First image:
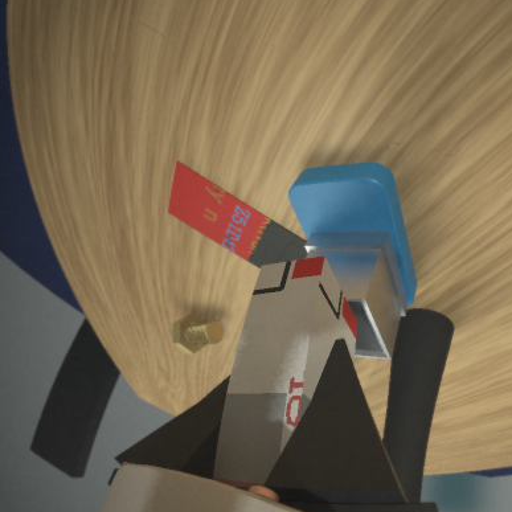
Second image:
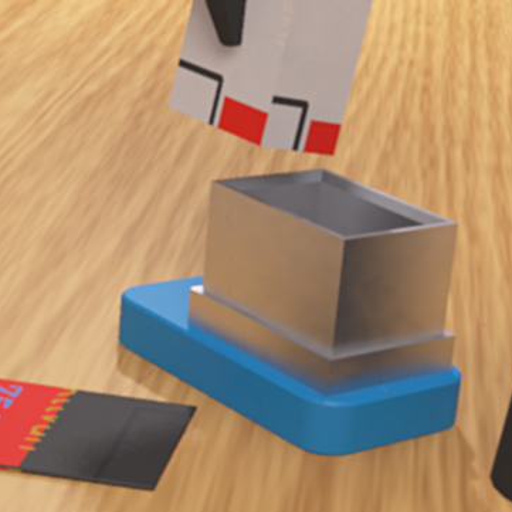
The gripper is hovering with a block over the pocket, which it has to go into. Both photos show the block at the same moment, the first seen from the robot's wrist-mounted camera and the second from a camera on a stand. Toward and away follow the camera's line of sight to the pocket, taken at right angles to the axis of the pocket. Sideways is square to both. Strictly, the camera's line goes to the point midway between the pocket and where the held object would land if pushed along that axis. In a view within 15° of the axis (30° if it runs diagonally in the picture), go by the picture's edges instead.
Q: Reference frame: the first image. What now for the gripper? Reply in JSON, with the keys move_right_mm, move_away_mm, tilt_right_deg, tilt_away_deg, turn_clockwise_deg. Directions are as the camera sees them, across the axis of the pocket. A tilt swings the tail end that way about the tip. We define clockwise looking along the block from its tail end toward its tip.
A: {"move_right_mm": 16.0, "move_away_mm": 30.8, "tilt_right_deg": -9, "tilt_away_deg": 5, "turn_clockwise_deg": 0}
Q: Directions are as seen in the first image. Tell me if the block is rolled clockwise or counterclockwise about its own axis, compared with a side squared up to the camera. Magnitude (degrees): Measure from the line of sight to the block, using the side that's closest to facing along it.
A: counterclockwise, 29 deg
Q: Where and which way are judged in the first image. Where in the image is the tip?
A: (312, 295)
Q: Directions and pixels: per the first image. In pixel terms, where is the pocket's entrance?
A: (343, 330)
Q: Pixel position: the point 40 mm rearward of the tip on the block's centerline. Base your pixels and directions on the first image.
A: (295, 403)
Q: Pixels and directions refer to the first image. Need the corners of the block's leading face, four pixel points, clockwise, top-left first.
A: (261, 265), (325, 255), (357, 321), (303, 326)
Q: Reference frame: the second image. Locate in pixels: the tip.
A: (250, 131)
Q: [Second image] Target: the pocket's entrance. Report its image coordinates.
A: (333, 201)
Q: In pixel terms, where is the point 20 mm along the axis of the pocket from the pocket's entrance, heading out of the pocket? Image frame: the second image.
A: (342, 116)
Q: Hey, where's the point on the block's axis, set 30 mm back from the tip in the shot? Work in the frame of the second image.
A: (279, 8)
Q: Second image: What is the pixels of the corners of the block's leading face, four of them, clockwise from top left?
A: (168, 106), (240, 117), (333, 156), (260, 146)
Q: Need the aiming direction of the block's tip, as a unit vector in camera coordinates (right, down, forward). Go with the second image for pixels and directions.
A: [-0.25, 0.94, 0.22]
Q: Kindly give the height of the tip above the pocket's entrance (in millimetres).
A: 7.5 mm
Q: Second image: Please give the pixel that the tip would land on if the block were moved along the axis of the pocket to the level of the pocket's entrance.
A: (247, 161)
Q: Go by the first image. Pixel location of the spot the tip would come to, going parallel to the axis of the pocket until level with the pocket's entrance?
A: (318, 279)
